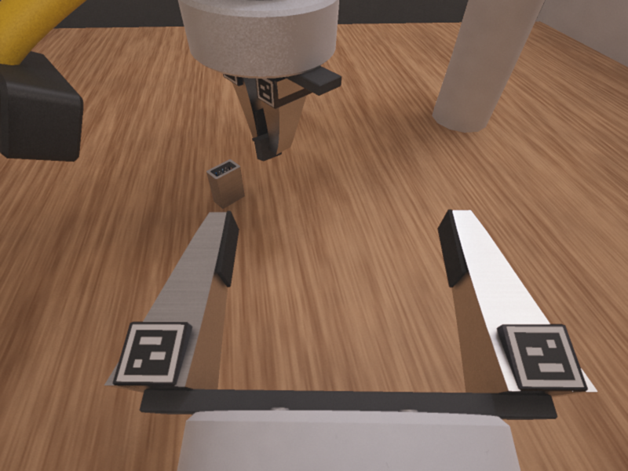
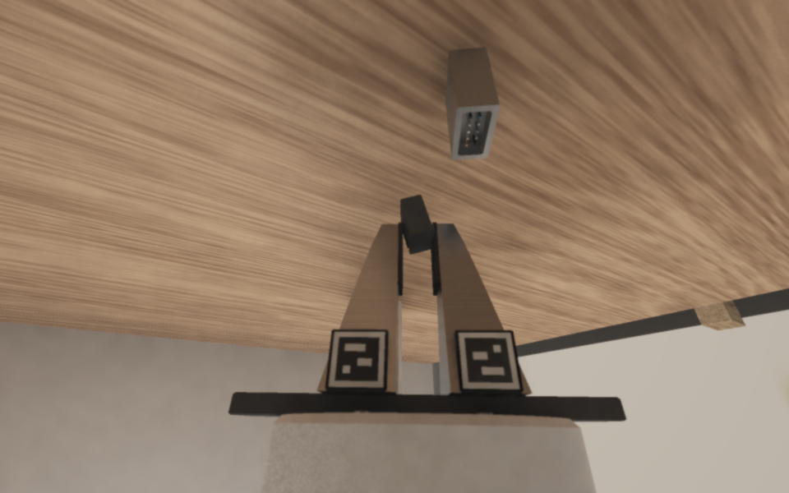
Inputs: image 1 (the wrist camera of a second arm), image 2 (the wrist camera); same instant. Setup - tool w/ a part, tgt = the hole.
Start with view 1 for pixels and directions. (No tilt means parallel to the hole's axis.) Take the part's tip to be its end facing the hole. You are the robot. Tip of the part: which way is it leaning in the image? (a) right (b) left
a

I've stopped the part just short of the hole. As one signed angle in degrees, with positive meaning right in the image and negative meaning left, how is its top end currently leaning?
-3°

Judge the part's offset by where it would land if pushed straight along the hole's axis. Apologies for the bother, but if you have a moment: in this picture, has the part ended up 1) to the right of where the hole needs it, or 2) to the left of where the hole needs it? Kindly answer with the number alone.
1

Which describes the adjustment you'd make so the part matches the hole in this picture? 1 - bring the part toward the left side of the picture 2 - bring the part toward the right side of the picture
1

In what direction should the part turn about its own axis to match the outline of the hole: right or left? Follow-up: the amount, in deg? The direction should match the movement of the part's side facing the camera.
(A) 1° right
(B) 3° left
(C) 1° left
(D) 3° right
D

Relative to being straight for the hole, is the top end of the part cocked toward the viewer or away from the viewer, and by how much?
Away from the viewer, 16°

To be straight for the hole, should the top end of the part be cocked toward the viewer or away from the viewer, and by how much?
Toward the viewer, 16°

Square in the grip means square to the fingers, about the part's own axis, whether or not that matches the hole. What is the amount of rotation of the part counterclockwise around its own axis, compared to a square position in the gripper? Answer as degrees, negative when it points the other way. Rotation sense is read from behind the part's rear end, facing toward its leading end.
-1

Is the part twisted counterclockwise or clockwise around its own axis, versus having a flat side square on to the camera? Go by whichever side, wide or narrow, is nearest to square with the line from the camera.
counterclockwise
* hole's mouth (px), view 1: (223, 168)
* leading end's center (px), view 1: (269, 156)
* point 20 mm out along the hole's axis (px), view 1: (218, 146)
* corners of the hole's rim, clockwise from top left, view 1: (209, 171), (229, 161), (237, 166), (216, 176)
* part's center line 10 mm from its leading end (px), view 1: (267, 143)
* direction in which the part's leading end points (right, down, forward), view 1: [0.08, 0.83, 0.56]
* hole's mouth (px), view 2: (473, 135)
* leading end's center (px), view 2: (410, 208)
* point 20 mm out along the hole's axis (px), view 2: (481, 180)
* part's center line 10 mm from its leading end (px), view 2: (417, 229)
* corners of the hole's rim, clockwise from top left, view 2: (462, 112), (492, 110), (483, 154), (457, 155)
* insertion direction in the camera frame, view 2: [0.00, -0.88, 0.48]
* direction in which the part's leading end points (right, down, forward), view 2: [-0.26, -0.88, 0.39]
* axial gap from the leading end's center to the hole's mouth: 9.5 mm
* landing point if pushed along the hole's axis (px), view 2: (409, 189)
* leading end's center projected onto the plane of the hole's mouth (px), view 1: (270, 166)

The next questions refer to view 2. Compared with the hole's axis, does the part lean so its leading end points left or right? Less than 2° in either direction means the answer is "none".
left

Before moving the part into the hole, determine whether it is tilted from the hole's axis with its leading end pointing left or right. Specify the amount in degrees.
14° left
